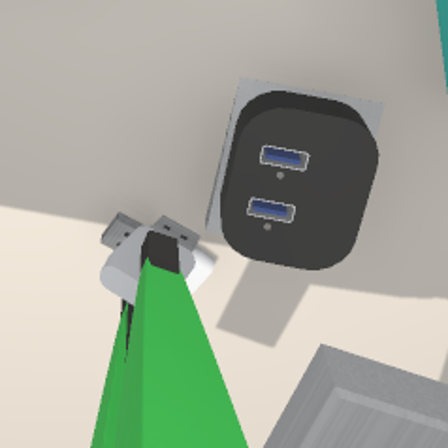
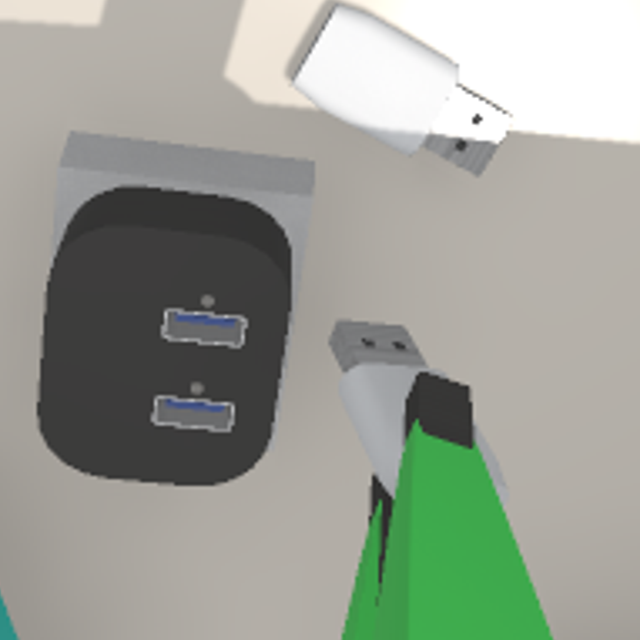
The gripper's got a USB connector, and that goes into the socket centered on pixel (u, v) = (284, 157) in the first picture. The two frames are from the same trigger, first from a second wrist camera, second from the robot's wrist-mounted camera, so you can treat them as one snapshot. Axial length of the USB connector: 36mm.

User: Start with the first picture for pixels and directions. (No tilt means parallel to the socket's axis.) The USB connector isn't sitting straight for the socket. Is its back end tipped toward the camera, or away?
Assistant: Toward
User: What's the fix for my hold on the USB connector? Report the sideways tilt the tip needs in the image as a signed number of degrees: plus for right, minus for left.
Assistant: -16°
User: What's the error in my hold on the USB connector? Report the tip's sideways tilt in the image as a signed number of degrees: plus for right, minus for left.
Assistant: 16°
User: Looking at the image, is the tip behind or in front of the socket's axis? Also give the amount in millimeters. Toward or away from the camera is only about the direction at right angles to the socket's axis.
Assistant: 16.4 mm behind
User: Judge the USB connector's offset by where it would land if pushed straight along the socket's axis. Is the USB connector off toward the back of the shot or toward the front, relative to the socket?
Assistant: Toward the back
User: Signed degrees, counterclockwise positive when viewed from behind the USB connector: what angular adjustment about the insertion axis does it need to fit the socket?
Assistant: +11
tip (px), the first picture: (179, 231)
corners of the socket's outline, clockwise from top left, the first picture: (264, 146), (308, 154), (304, 169), (260, 161)
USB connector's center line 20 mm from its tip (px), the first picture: (153, 261)
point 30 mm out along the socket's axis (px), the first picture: (297, 211)
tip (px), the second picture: (366, 333)
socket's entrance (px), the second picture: (193, 413)
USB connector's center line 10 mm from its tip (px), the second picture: (388, 374)
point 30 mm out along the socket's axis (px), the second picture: (175, 539)
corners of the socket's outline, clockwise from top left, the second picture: (157, 397), (232, 405), (229, 429), (154, 422)
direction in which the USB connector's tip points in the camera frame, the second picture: [-0.34, -0.44, 0.83]
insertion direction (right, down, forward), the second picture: [-0.05, -0.36, 0.93]
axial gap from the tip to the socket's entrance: 8.4 mm
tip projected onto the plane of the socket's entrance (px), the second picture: (364, 305)
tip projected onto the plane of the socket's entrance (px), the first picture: (180, 216)
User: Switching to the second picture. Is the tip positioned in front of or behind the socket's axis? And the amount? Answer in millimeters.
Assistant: 21.7 mm in front
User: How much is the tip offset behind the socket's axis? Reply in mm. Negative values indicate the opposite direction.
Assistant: -21.7
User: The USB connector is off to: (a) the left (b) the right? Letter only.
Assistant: b
